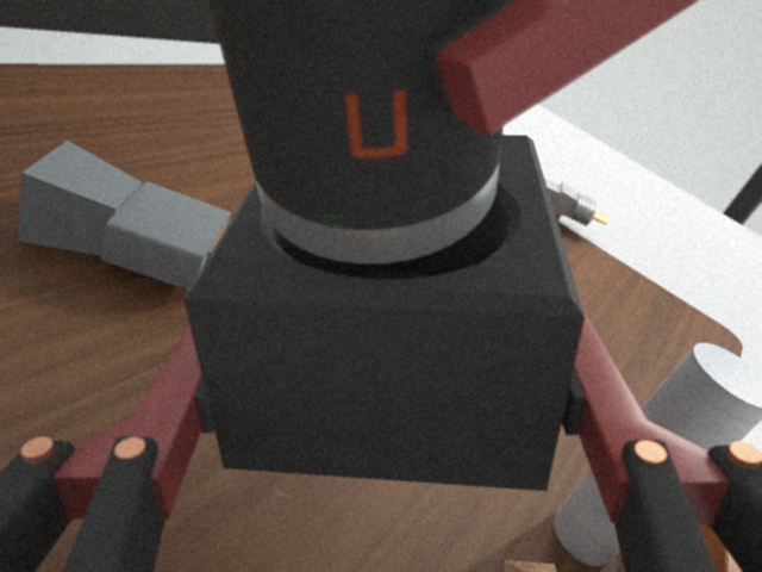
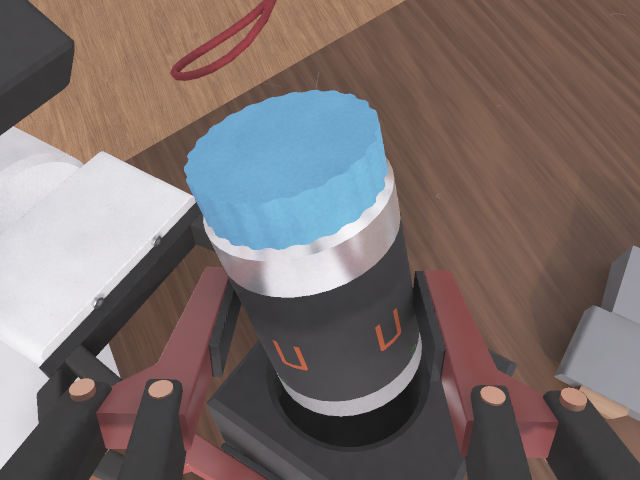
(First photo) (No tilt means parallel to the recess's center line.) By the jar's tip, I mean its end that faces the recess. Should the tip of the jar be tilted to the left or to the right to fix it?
The tip should be tilted to the left.
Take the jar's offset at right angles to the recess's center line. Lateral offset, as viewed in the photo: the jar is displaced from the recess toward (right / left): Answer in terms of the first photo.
Left
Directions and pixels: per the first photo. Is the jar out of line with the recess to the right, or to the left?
left
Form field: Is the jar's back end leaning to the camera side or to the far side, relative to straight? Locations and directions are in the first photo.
The back end leans 15° to the camera side.
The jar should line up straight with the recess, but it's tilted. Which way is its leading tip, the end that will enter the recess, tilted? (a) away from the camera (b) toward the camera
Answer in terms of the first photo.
a
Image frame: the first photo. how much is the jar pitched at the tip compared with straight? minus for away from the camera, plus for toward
-15°
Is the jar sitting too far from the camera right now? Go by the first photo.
No
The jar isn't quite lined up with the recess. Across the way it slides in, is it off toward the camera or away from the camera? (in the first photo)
toward
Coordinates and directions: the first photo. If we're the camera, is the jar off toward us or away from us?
toward us
